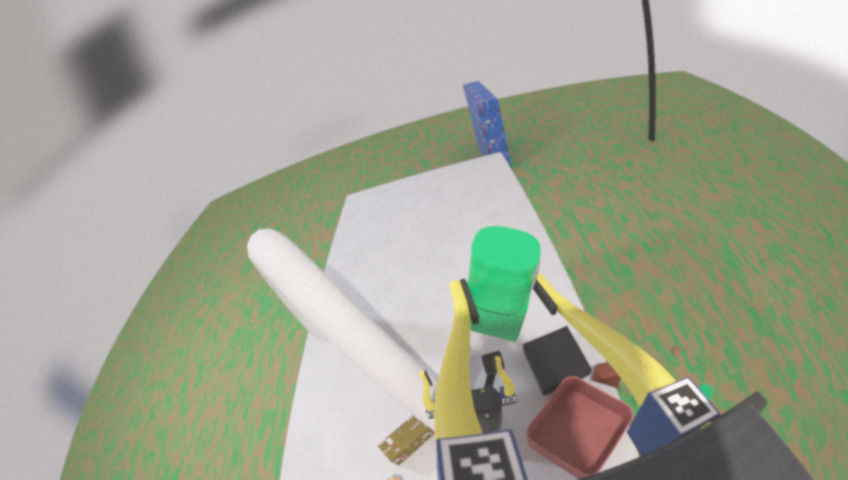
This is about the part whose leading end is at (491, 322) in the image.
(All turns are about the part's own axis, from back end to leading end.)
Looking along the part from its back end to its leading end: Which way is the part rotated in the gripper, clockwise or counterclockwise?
Clockwise
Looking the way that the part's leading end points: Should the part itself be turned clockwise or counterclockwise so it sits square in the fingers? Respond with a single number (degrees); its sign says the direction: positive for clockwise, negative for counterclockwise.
-25
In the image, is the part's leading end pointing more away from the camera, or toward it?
Away
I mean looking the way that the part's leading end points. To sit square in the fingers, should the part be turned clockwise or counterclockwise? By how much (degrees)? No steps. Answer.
25° counterclockwise
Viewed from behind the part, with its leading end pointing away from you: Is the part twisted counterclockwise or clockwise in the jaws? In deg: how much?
25° clockwise
